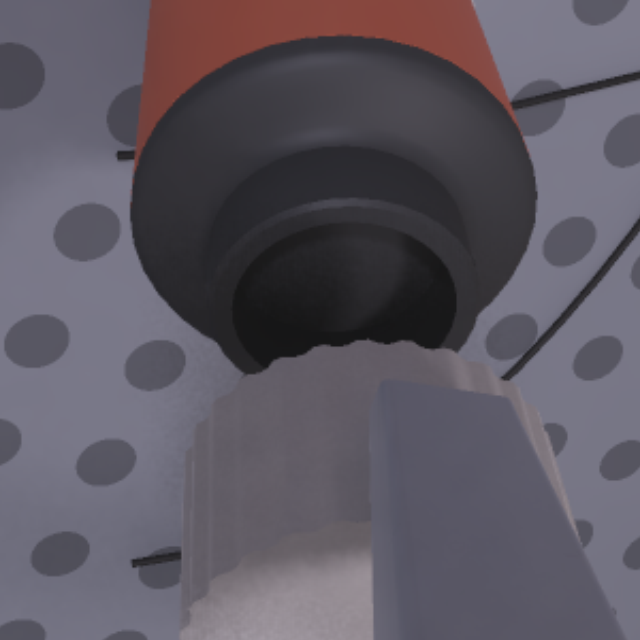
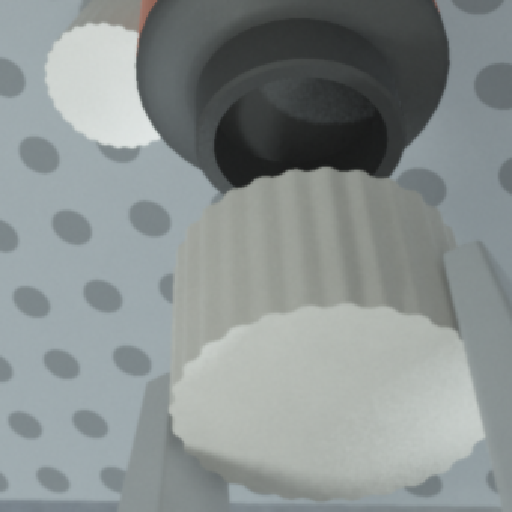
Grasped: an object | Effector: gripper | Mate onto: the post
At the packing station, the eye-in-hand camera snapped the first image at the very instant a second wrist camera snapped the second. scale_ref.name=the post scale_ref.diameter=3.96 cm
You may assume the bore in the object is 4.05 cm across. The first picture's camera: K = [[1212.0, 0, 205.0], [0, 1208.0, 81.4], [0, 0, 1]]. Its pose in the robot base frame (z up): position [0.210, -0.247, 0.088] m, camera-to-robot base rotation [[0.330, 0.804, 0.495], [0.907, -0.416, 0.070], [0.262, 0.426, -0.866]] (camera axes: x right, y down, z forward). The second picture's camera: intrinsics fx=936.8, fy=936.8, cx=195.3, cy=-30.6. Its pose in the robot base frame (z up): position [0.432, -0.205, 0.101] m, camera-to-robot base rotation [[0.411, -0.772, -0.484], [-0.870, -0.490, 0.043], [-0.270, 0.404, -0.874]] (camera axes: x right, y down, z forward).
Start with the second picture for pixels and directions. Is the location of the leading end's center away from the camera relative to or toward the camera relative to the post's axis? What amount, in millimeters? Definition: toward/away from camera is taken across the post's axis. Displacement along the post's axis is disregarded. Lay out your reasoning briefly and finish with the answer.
The second picture: leading end at (315, 271), post at (300, 145)
The first picture: leading end at (366, 473), post at (344, 310)
Let g be the gap along the axis, d the offset away from the second picture's camera, and s the offset to the right in the second picture
s ≈ -0.1 mm
In the second picture it looks 20.0 mm out along the axis: 0.68 g + 0.73 d = 20.0
In the first picture it looks 20.1 mm out along the axis: 0.68 g - 0.53 d + 0.5 s = 20.1
Solving: g = 29.5 mm, d = -0.1 mm
=> toward, 0.1 mm
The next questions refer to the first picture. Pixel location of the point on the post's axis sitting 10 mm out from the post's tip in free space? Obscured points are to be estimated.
(350, 360)
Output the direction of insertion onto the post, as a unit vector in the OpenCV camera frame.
[0.01, -0.53, 0.85]
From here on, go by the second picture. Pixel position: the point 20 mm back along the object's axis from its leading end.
(329, 384)
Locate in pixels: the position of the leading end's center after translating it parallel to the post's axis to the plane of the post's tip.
(299, 145)
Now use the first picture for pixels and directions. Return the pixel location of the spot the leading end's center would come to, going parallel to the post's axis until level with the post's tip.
(344, 310)
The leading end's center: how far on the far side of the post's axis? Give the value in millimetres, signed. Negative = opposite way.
0.0
